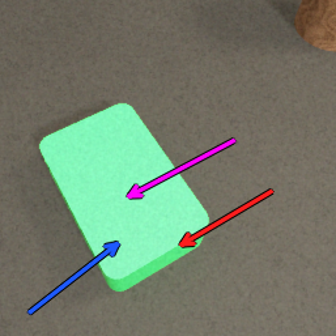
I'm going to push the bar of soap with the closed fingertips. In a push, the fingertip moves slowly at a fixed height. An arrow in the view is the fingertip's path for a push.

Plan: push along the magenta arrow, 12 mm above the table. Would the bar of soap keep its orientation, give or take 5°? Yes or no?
No
